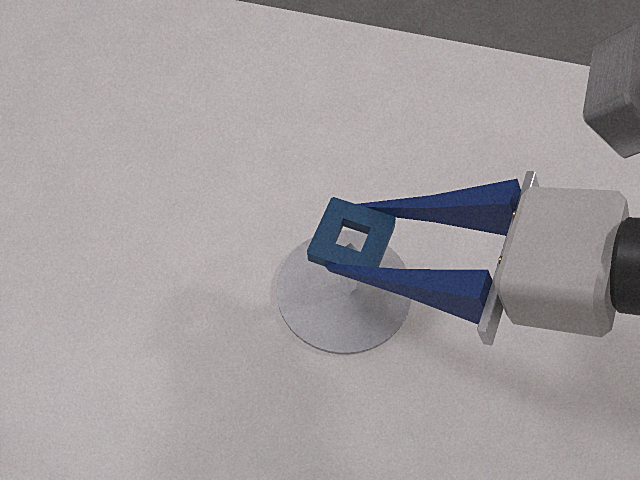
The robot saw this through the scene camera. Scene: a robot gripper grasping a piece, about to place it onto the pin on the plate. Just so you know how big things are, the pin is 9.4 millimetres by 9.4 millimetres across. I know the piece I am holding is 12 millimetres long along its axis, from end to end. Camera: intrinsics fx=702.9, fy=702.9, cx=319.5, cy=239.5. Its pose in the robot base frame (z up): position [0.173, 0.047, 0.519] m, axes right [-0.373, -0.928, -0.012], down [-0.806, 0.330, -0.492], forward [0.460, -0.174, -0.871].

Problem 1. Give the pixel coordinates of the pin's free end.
(349, 250)

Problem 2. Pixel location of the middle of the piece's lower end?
(351, 242)

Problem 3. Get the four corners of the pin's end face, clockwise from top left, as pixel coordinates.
(340, 249), (350, 242), (358, 251), (349, 258)

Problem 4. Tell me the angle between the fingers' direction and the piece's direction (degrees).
66°

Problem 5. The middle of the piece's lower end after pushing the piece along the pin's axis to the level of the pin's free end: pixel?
(351, 248)

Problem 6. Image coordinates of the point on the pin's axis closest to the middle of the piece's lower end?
(350, 245)

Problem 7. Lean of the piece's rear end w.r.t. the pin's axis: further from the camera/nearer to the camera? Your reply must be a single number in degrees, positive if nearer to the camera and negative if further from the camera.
+1

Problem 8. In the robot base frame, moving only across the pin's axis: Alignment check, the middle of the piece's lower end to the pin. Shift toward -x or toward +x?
-x

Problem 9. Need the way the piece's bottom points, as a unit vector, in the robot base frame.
[0.00, -0.02, -1.00]

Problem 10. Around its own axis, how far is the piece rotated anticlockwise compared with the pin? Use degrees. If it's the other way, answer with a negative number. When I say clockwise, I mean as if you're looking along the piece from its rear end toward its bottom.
+29

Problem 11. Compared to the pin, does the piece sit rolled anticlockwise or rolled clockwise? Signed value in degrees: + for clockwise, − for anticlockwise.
-29

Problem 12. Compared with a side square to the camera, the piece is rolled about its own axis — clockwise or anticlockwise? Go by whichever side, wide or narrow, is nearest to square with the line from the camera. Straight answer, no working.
Clockwise

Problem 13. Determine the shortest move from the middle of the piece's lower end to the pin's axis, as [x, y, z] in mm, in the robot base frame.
[-1.4, 1.7, 0.0]

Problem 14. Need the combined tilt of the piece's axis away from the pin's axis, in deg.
1°
